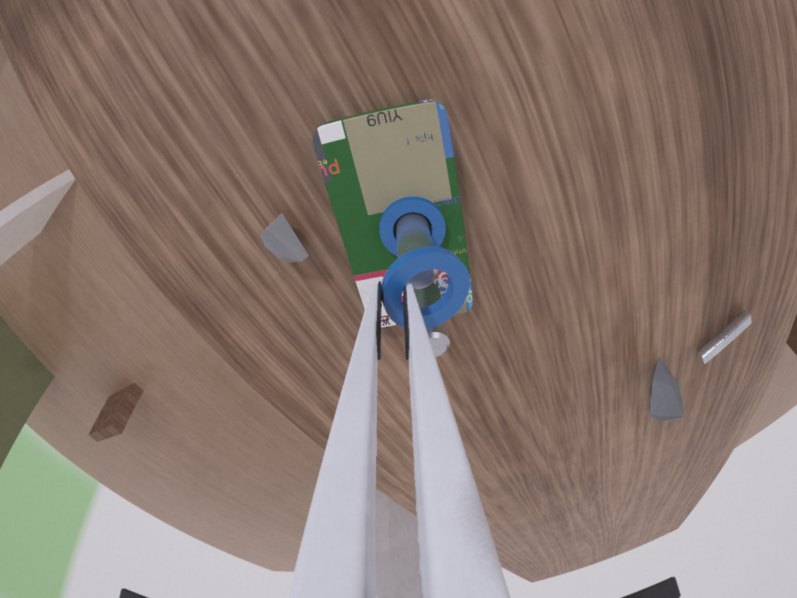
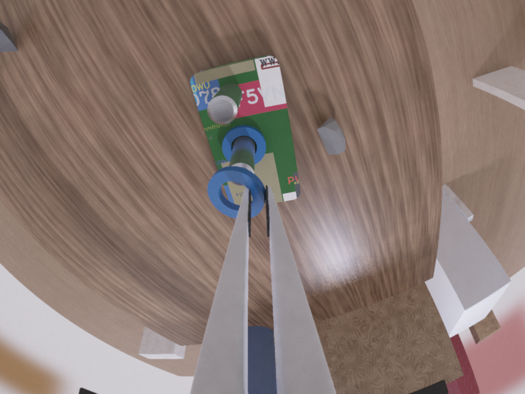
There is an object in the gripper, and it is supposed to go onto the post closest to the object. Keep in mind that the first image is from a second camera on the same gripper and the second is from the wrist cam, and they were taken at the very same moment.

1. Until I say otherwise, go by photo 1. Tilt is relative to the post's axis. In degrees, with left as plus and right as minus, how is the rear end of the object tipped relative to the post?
-14°
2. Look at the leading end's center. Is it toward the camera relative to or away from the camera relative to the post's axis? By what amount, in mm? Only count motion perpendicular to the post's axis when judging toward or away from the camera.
3 mm toward
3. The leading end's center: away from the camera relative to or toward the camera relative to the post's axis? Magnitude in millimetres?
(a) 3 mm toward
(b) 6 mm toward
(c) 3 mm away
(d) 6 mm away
a
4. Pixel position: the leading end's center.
[423, 286]
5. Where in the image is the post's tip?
[418, 274]
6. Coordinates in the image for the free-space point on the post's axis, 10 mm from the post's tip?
[419, 287]
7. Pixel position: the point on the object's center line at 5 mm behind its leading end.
[427, 292]
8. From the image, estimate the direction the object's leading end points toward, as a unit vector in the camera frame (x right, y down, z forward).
[-0.27, -0.55, 0.79]
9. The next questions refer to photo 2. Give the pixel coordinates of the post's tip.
[240, 176]
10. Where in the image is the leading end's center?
[237, 191]
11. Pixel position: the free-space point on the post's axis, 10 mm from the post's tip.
[239, 184]
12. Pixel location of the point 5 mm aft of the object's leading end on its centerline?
[235, 196]
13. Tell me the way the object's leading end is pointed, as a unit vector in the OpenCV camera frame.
[0.21, -0.59, 0.78]
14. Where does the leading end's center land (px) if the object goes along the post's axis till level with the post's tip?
[239, 179]
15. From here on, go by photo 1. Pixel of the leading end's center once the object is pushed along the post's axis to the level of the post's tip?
[421, 269]
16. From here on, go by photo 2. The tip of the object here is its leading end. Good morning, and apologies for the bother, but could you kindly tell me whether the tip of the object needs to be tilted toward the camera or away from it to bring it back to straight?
Away
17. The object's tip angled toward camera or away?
toward
